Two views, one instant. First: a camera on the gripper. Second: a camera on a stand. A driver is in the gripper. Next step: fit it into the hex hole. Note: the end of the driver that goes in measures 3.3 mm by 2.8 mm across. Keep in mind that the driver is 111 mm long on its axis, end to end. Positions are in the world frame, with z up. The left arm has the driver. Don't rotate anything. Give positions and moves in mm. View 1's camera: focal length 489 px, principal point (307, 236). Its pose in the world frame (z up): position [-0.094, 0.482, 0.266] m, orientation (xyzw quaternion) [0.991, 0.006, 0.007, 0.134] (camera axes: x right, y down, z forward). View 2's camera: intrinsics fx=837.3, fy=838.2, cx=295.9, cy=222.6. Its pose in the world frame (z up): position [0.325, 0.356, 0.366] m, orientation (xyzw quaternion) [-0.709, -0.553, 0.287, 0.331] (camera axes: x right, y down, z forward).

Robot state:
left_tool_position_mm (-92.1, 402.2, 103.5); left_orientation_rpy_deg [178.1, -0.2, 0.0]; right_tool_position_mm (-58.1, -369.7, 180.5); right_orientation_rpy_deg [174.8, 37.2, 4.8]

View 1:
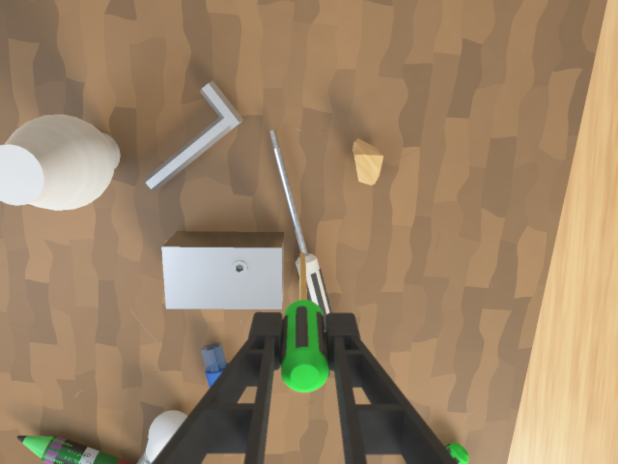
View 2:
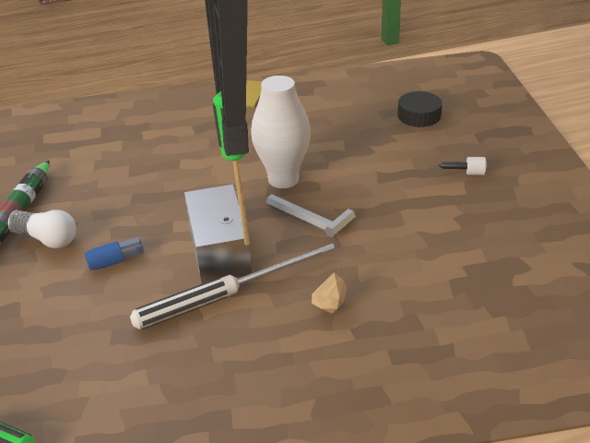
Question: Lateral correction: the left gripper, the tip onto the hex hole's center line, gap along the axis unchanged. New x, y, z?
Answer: (-125.4, 393.5, 103.5)

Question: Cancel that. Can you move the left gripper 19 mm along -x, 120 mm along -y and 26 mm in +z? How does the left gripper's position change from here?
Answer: (-19.0, -120.0, 26.0)
